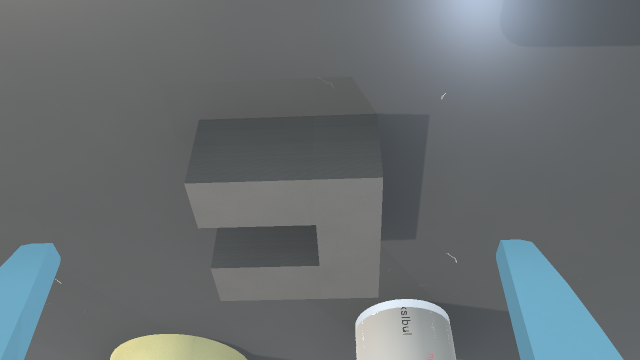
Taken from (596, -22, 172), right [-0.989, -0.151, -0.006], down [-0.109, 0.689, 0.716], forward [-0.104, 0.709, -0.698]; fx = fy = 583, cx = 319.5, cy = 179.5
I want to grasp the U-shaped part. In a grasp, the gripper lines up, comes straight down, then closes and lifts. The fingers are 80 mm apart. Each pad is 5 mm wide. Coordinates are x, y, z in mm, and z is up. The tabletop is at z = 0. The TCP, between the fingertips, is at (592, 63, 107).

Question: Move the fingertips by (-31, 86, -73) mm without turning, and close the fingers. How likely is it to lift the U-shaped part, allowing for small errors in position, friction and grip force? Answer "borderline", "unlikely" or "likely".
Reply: borderline
